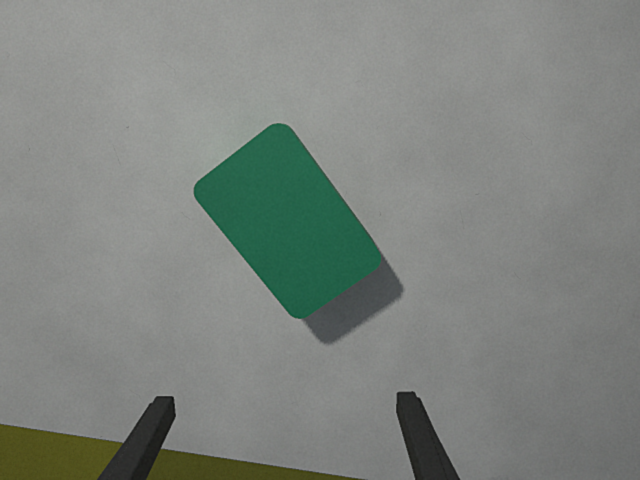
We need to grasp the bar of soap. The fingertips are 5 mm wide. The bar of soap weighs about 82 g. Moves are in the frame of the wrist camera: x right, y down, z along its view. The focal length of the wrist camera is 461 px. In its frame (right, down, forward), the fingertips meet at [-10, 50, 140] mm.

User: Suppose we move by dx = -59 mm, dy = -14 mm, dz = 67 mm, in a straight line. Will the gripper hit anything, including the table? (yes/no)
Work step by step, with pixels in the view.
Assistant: Path of the gripper's tip: [286, 404] to [166, 319]
Height above the table: 107 mm to 38 mm
Nothing is in the way.
Answer: no

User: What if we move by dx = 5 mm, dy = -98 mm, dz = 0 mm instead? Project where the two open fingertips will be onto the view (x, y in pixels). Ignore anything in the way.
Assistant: [191, 84] and [411, 81]

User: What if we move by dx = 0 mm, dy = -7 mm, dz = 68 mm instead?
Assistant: [222, 336] and [371, 333]

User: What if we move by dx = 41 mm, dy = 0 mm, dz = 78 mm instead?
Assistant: [313, 346] and [455, 344]

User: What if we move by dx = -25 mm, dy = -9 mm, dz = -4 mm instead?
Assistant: [88, 381] and [315, 377]
